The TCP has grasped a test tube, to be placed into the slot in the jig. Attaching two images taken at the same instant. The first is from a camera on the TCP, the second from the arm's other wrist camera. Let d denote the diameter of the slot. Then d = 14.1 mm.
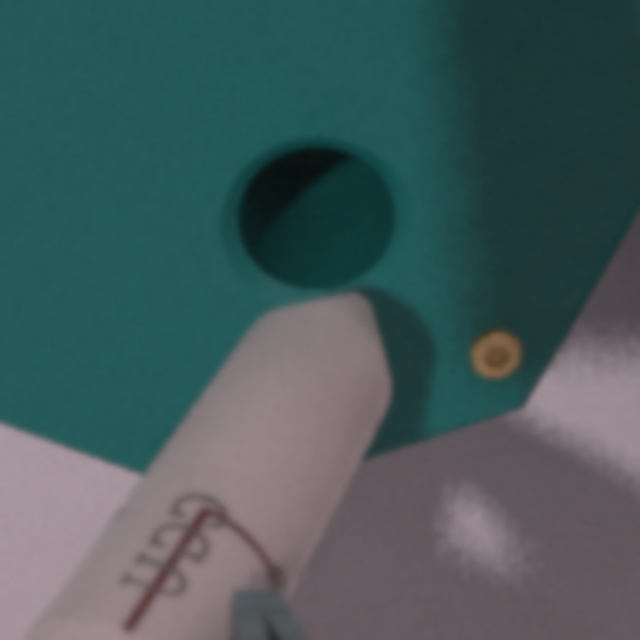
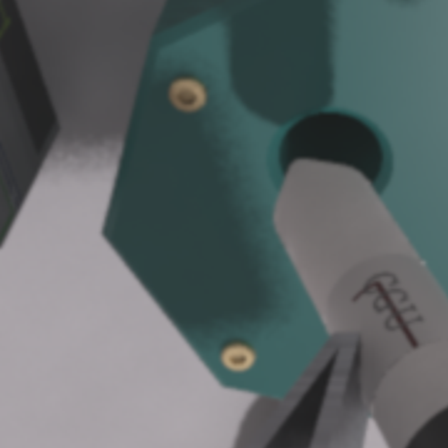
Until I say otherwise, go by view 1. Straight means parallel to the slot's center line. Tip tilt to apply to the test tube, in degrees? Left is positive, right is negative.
+19°
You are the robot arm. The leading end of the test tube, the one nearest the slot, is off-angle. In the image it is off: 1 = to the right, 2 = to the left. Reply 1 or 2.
1
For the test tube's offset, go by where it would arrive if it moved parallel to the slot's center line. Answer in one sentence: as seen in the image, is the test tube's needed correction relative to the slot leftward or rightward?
Its needed correction is leftward.
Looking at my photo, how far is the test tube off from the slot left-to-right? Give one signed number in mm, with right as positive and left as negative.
+2.6 mm
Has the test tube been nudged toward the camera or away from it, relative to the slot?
Away from it
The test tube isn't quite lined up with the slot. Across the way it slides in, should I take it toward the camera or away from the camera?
toward
